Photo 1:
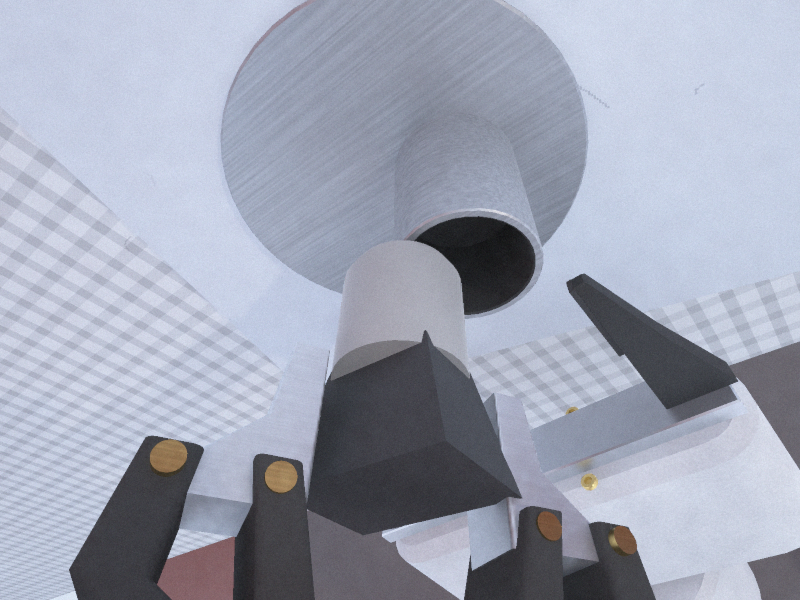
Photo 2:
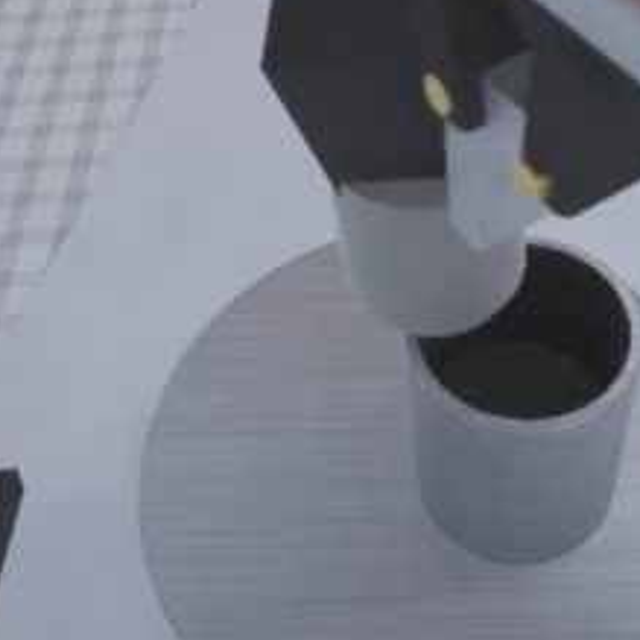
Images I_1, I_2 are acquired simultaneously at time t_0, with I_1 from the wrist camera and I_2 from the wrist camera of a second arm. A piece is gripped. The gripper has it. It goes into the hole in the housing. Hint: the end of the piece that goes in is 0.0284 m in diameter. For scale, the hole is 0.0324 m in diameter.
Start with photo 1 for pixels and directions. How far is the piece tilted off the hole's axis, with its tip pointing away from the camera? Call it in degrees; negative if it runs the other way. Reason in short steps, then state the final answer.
Tip at (402, 278)
50 mm back along its center line: (397, 473)
If it were straight, that would be at (402, 473)
The difference has a component of 0.6 px away from the camera
At about 2.52 px/mm, that's 0.6 / 2.52 = 0.2 mm
Its tail end leans asin(0.2 / 50) = 0° that way
So: 0
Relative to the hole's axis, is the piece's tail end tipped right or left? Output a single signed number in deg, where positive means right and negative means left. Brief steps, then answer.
Tip at (402, 278)
50 mm back along its center line: (397, 473)
If it were straight, that would be at (402, 473)
The difference has a component of 5.0 px left
At about 5.59 px/mm, that's 5.0 / 5.59 = 0.9 mm
Its tail end leans asin(0.9 / 50) = 1° that way, so its tip points right
So: -1
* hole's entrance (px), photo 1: (467, 270)
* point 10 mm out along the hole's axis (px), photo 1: (471, 299)
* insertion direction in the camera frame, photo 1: [0.01, -0.72, 0.69]
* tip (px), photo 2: (435, 273)
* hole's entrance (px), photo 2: (522, 325)
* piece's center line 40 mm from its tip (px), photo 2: (420, 83)
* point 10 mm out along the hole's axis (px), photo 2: (524, 286)
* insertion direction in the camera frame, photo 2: [0.06, 0.68, 0.73]
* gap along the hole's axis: 2.2 mm
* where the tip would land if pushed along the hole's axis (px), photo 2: (435, 282)
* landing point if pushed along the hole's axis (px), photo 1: (402, 272)
